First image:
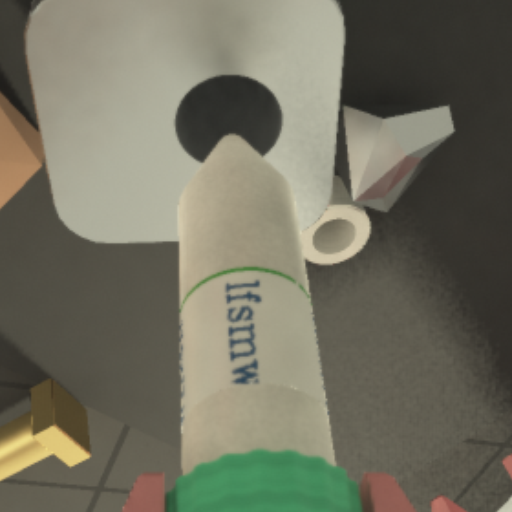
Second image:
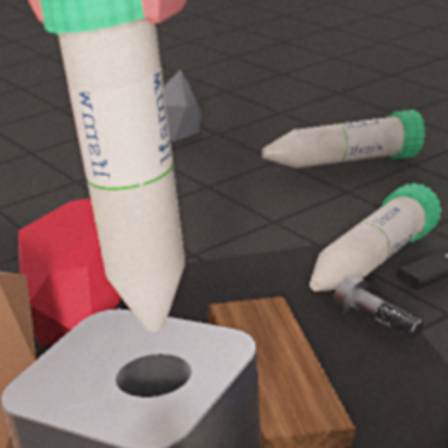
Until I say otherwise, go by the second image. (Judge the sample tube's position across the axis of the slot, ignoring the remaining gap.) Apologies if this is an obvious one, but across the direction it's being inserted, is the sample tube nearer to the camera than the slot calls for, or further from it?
further
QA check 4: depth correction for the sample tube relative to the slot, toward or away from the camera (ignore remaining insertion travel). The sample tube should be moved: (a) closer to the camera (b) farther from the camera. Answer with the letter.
a
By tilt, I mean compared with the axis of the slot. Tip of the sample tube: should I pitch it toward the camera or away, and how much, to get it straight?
Toward, 3°
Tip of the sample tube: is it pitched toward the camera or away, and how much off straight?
Away, 3°
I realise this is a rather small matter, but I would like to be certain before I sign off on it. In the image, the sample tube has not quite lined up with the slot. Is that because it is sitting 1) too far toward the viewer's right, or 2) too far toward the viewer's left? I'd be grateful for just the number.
1
